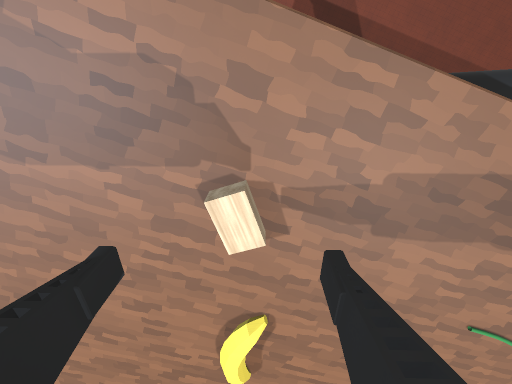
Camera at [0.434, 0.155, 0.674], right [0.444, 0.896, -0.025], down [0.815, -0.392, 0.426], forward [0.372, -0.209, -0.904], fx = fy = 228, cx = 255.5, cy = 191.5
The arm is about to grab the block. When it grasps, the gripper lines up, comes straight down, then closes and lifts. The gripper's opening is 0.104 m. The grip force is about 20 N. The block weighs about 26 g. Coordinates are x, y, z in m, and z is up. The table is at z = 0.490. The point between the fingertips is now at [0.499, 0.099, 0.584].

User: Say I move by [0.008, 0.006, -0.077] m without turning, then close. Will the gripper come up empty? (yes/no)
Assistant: no

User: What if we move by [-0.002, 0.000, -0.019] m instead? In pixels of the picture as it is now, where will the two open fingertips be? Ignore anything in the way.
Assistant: [136, 235] and [312, 238]

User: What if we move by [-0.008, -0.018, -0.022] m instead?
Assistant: [109, 235] and [280, 238]

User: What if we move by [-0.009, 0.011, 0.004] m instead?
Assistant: [122, 245] and [338, 249]
